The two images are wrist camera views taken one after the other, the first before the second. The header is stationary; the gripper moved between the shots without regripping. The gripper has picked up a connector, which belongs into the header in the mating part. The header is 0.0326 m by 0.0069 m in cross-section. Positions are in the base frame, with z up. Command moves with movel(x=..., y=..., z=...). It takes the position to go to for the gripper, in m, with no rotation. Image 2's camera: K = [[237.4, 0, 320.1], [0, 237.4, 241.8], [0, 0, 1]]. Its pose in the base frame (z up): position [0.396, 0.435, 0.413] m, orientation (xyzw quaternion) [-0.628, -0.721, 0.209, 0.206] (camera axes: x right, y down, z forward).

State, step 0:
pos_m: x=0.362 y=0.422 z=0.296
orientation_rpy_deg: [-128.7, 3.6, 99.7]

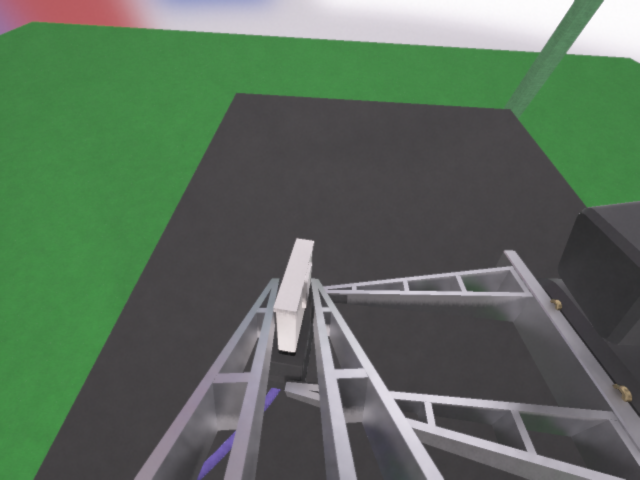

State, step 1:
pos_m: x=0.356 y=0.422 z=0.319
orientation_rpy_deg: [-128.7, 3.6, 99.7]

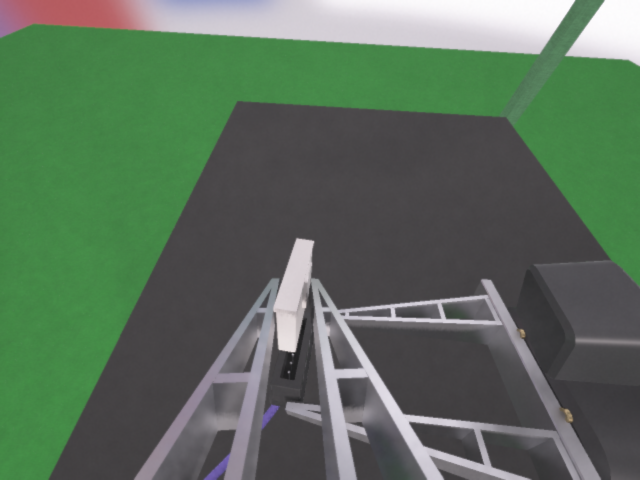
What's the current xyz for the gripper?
x=0.356 y=0.422 z=0.319
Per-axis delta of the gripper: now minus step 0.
x=-0.006 y=0.000 z=0.023
